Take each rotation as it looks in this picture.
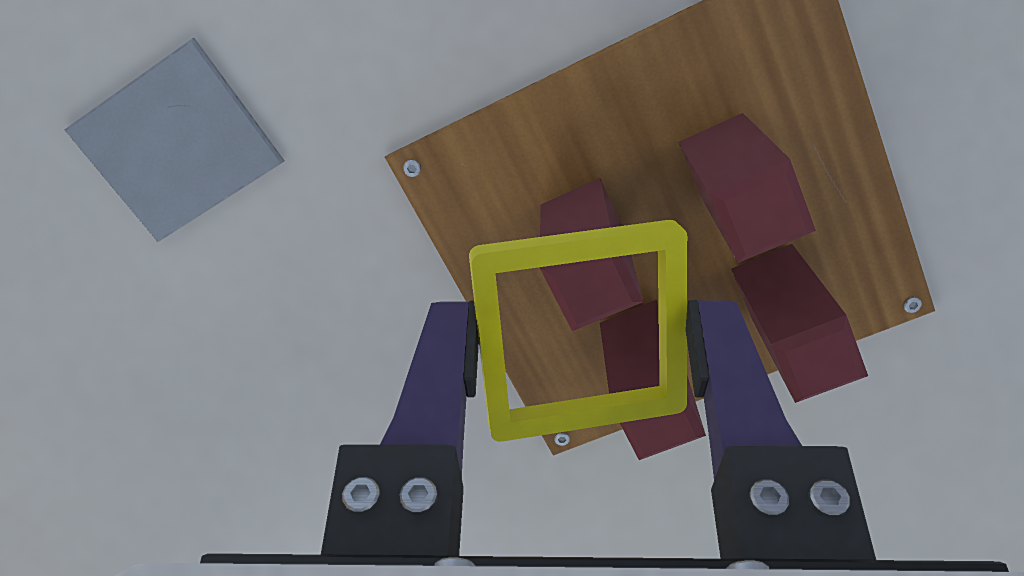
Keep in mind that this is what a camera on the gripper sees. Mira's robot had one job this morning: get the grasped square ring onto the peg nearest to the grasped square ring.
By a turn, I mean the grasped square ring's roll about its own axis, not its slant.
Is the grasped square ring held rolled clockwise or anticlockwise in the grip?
Anticlockwise
